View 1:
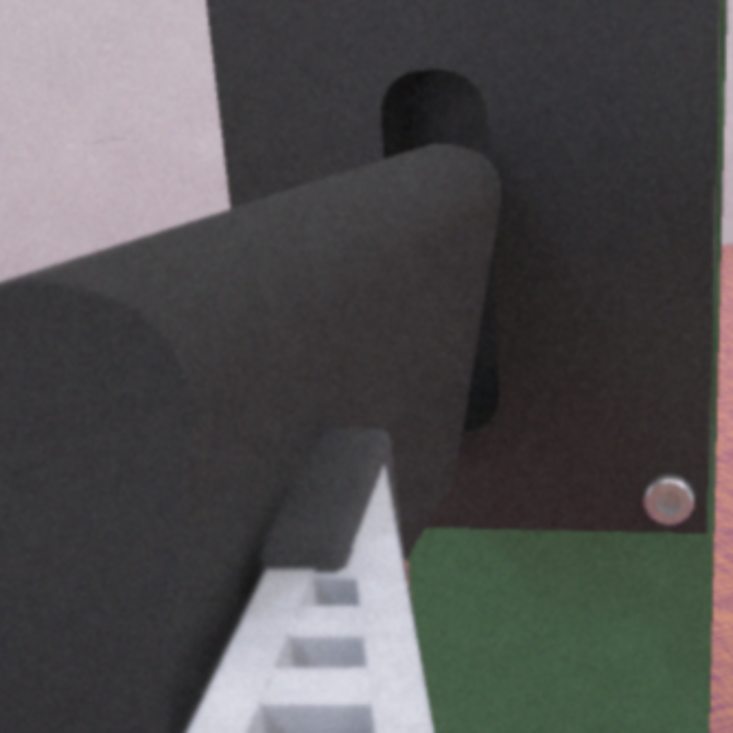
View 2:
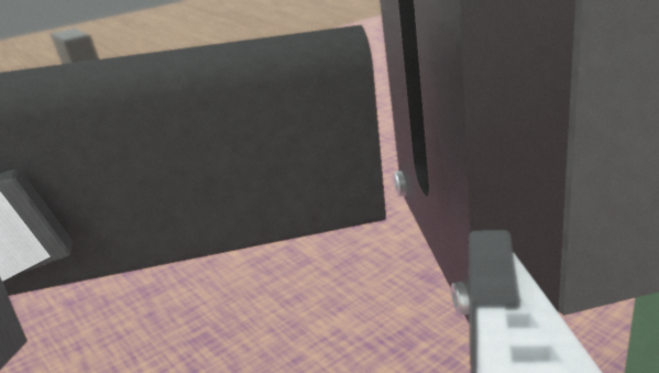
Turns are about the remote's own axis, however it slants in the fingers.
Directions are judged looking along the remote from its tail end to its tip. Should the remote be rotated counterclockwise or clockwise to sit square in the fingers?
counterclockwise
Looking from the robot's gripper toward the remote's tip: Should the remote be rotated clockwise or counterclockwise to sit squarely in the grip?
counterclockwise
